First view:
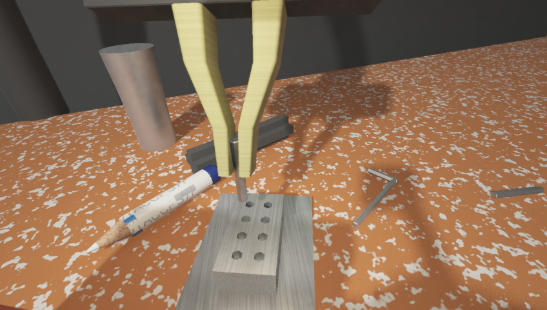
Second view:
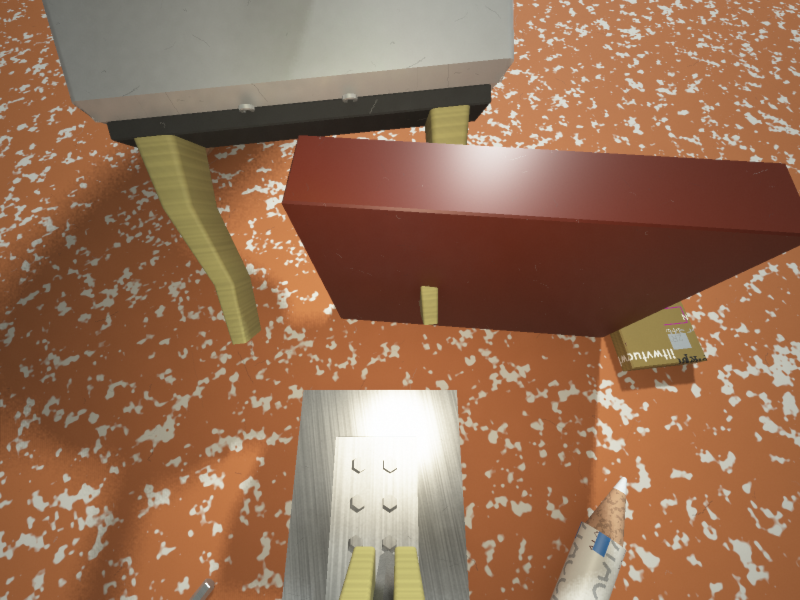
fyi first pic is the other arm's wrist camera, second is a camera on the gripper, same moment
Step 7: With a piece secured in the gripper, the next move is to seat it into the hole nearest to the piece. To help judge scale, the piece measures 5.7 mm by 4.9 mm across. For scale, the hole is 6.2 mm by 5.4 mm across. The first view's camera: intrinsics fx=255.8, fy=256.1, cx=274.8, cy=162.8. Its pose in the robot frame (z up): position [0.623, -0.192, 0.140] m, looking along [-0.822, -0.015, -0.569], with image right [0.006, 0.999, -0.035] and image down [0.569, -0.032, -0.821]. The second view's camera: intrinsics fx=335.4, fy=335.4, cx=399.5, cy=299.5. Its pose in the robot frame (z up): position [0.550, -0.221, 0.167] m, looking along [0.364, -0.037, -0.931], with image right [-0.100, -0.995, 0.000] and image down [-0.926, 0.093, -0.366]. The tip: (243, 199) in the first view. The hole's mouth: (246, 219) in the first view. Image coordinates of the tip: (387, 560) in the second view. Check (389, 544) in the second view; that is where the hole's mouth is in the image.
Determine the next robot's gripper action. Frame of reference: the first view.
It's lined up and straight, so slide it straight in.
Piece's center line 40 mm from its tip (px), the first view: (234, 139)
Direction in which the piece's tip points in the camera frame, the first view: [0.03, 0.82, 0.57]
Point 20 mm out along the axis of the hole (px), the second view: (387, 565)
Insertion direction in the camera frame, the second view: [0.00, 0.37, 0.93]
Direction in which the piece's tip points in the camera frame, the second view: [0.00, 0.36, 0.93]
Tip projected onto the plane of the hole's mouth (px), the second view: (389, 544)
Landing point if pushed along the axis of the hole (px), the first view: (246, 219)
